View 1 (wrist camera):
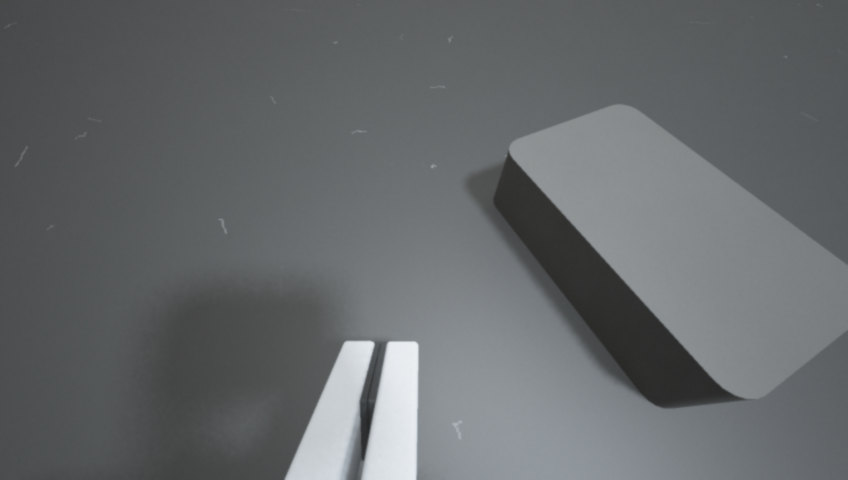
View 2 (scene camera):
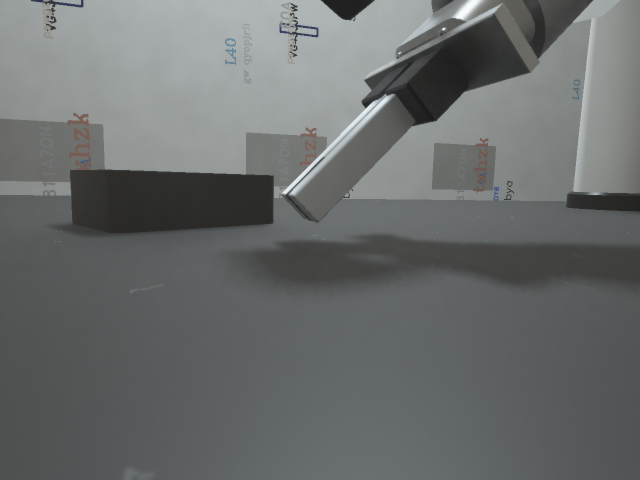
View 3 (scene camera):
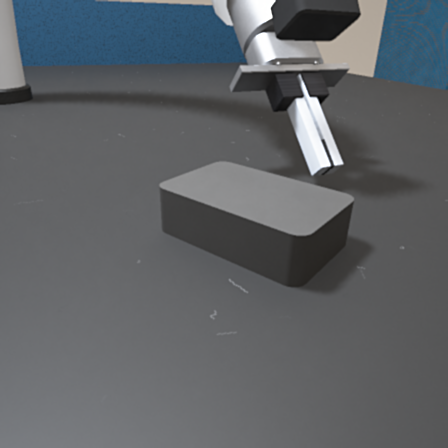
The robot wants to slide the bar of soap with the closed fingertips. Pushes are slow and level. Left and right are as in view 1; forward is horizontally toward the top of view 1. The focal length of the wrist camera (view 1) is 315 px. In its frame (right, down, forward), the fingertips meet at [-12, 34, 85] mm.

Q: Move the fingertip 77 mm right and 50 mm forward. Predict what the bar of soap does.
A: It slides, and turns clockwise by about 20° (seen from above).

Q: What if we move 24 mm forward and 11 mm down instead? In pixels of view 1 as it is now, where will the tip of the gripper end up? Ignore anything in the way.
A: [389, 297]

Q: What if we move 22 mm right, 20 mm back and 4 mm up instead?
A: [472, 456]

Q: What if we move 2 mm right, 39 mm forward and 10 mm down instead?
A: [396, 256]
